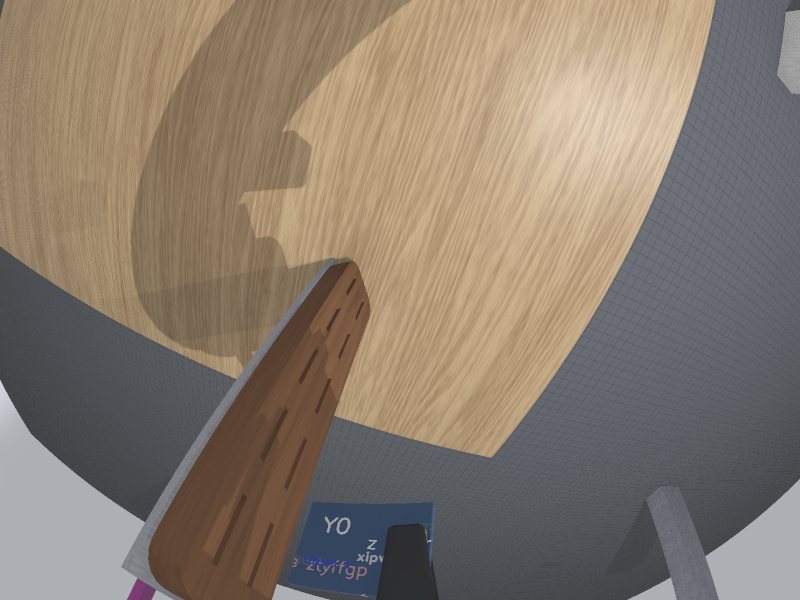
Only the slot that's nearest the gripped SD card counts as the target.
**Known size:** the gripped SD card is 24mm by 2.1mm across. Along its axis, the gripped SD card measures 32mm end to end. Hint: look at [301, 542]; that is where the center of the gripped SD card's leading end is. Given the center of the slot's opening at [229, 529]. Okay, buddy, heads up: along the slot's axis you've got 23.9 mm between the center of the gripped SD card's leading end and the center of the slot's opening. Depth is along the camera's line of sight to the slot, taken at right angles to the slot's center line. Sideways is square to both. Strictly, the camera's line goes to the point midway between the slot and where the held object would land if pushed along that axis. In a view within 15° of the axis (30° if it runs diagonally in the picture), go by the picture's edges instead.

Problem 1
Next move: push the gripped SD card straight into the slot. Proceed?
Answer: Yes. It's lined up and straight, so push it straight in.
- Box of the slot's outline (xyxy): [211, 493, 247, 566]
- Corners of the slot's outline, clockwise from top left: [242, 493], [247, 498], [217, 566], [211, 563]
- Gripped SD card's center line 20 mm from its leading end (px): [378, 548]
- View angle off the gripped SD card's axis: 59°
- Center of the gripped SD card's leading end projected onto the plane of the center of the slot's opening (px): [230, 529]
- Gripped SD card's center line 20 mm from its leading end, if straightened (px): [378, 548]
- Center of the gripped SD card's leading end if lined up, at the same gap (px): [301, 542]
